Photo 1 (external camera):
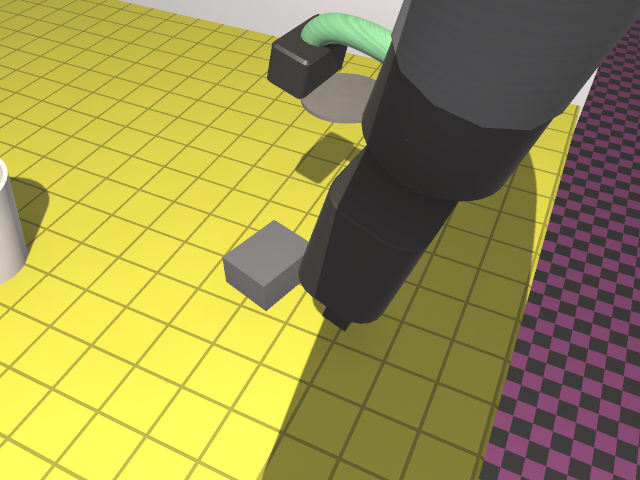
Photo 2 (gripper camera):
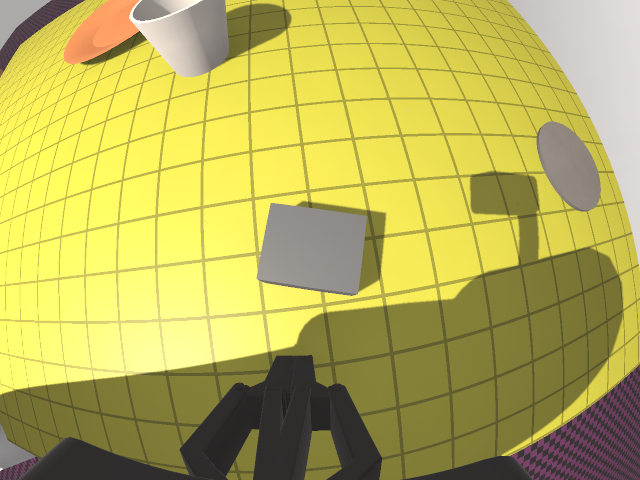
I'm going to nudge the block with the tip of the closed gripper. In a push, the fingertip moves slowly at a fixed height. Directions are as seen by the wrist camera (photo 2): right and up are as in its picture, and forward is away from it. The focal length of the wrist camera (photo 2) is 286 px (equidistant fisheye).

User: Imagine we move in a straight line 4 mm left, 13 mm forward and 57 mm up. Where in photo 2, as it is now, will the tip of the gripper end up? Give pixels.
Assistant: (288, 268)

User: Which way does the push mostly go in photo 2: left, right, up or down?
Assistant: up

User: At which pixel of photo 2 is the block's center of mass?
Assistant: (313, 251)

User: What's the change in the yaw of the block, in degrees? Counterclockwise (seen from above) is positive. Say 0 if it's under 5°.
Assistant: -14
